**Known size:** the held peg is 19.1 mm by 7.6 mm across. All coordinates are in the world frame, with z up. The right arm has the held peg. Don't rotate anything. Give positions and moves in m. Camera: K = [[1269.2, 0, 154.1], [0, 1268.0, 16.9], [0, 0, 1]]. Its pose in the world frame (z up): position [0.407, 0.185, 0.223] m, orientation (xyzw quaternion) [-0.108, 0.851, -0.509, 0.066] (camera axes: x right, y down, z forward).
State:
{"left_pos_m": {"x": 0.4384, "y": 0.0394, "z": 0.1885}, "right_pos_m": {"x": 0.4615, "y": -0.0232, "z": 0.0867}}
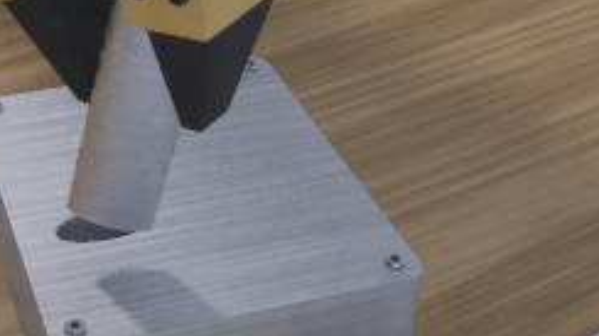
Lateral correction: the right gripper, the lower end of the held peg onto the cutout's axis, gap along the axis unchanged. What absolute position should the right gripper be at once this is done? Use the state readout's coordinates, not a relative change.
{"x": 0.4658, "y": -0.0324, "z": 0.0867}
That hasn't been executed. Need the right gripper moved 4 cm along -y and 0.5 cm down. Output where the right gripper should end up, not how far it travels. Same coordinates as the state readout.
{"x": 0.4615, "y": -0.0632, "z": 0.0817}
